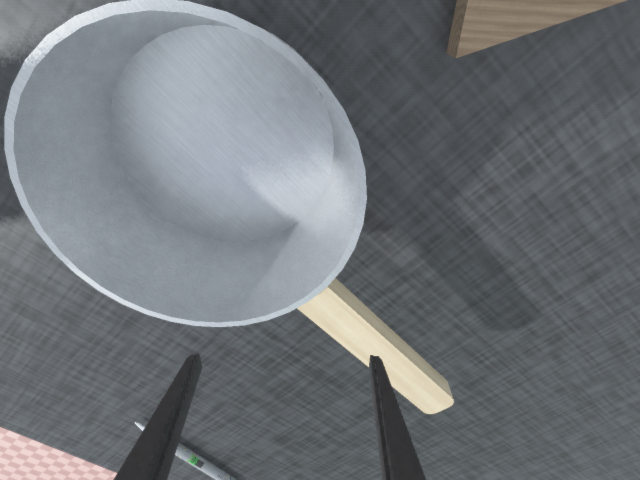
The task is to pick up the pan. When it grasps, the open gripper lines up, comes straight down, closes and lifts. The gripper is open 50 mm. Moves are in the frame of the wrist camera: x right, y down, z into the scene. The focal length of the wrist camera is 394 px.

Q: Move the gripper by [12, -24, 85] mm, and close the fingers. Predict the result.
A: It swings in the fingers, since they grip too far from its center of mass.

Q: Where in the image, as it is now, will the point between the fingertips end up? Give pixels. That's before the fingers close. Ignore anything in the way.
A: [323, 262]
